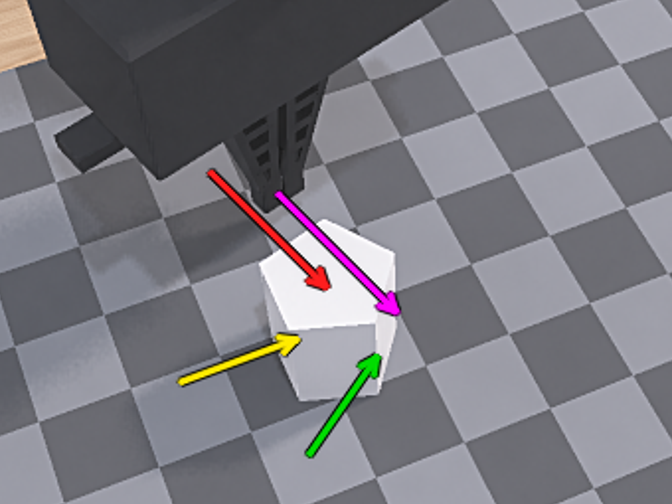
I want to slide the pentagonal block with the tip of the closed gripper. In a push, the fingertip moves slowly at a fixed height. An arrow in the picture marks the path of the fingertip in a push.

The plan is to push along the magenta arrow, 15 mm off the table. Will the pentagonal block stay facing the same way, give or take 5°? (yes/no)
no
